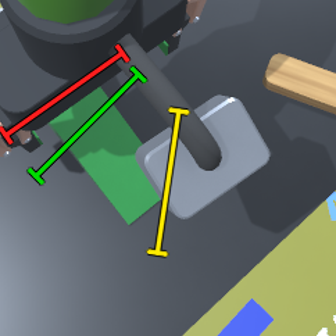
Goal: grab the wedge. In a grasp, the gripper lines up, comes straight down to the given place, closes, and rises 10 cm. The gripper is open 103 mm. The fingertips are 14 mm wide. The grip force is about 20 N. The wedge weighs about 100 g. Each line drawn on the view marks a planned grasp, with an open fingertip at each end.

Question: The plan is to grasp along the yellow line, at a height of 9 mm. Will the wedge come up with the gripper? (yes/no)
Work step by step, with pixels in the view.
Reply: Open fingertips: (157, 252) and (178, 111)
Way in: clear.
The fingers overlap it by 1 mm from their tips.
They only catch its edge, so the first finger pushes it aside.
Answer: no
